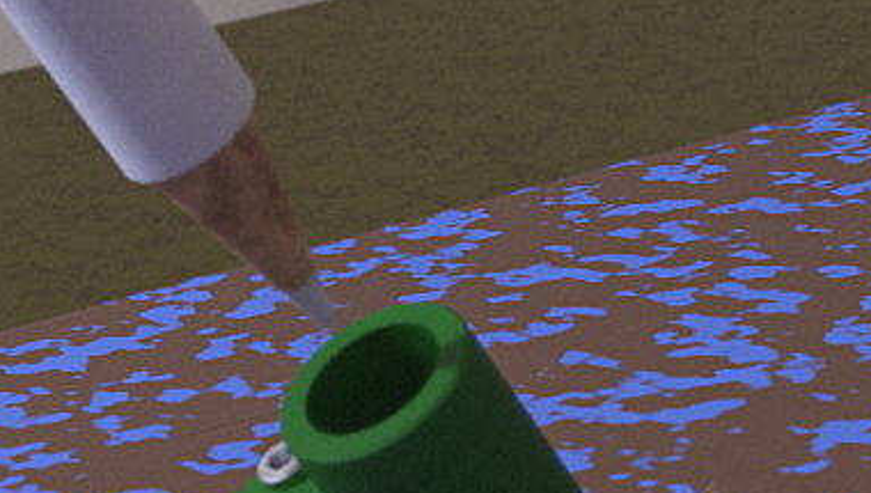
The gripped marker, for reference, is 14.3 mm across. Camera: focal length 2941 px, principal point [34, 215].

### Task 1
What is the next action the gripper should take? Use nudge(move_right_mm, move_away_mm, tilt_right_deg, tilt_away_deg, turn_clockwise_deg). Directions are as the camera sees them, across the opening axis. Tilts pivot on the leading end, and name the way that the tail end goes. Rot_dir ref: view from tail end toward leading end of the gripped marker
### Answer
nudge(0.1, 0.2, 0, 0, 0)
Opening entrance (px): [371, 378]
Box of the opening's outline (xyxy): [305, 322, 438, 435]
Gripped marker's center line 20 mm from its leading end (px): [223, 176]
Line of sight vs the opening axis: 56°
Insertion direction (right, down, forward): [0.54, 0.70, 0.46]
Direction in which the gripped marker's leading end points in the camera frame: [0.55, 0.70, 0.46]
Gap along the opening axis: 7.8 mm
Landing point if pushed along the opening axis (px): [371, 379]
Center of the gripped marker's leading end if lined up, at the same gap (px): [330, 322]
